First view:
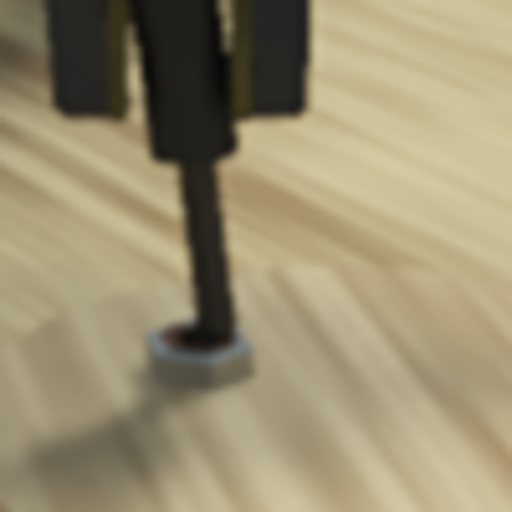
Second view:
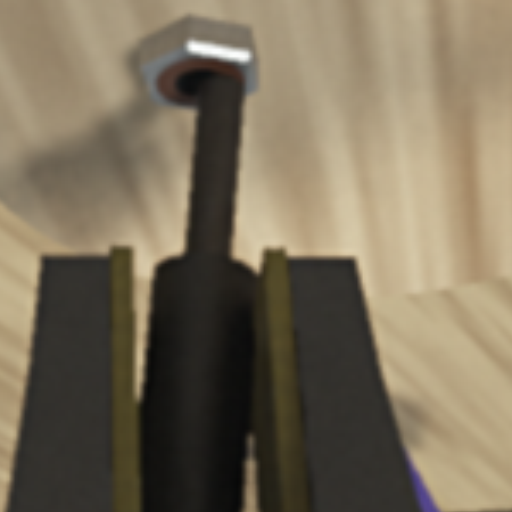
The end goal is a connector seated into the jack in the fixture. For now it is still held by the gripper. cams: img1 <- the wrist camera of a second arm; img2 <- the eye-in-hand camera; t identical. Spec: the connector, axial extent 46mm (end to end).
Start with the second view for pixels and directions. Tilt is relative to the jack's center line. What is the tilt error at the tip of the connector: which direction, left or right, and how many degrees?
Right, 6°

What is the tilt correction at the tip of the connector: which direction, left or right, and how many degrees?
Left, 6°
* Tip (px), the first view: (217, 332)
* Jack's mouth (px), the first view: (199, 337)
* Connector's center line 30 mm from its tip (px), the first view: (179, 28)
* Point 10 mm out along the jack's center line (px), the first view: (196, 235)
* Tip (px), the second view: (222, 82)
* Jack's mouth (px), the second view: (200, 82)
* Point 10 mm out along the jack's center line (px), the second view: (203, 186)
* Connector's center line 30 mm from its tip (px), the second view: (194, 417)
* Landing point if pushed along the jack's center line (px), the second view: (222, 79)
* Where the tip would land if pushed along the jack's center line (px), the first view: (218, 335)
